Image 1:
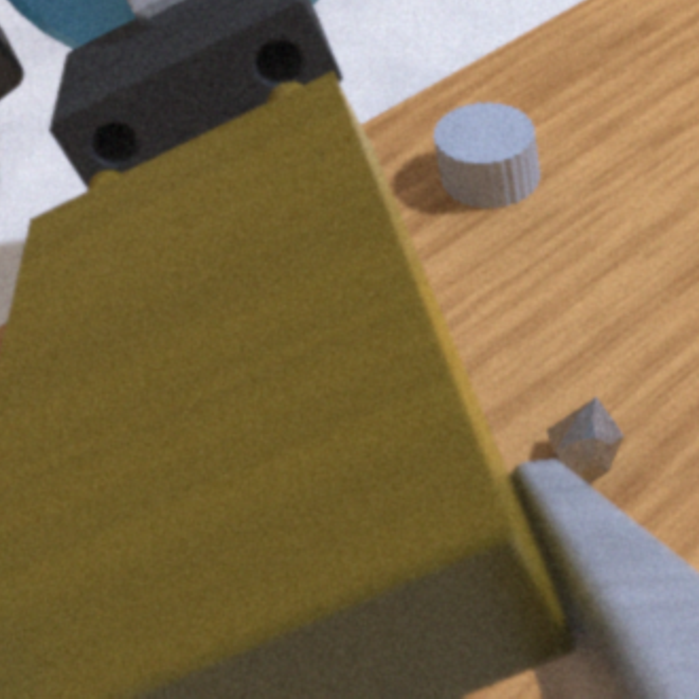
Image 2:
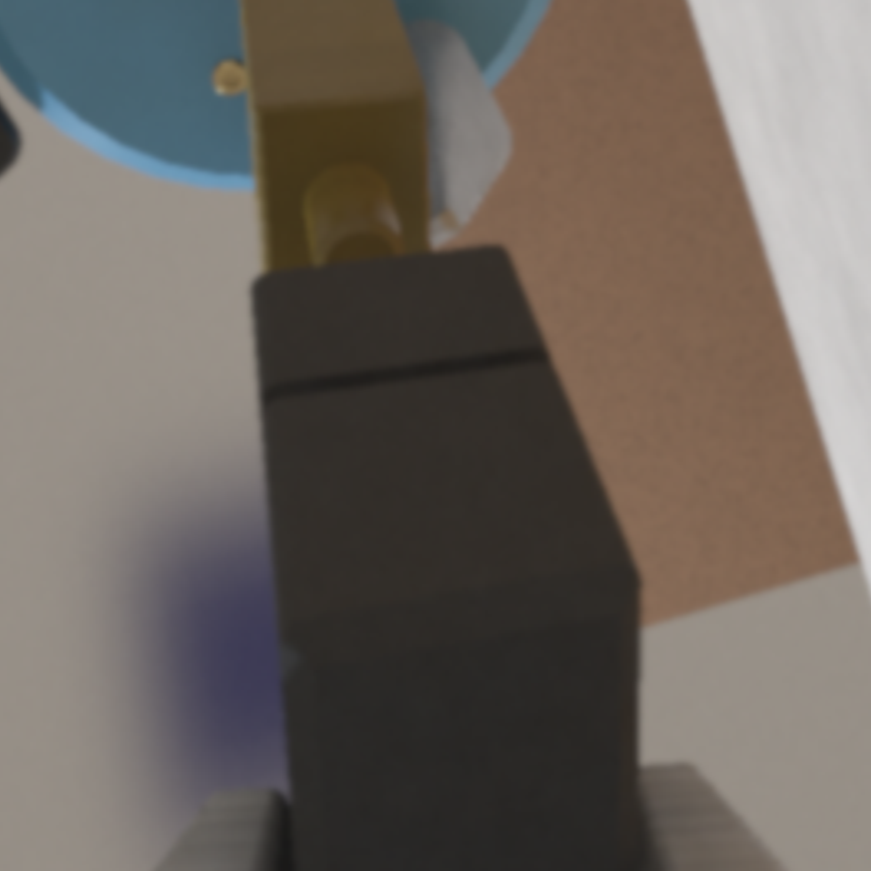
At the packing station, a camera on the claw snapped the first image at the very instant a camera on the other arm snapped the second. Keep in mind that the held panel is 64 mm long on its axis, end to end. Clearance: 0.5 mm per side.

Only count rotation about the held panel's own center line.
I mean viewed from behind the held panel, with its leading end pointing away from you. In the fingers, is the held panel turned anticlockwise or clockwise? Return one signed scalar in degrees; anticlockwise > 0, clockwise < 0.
24.1
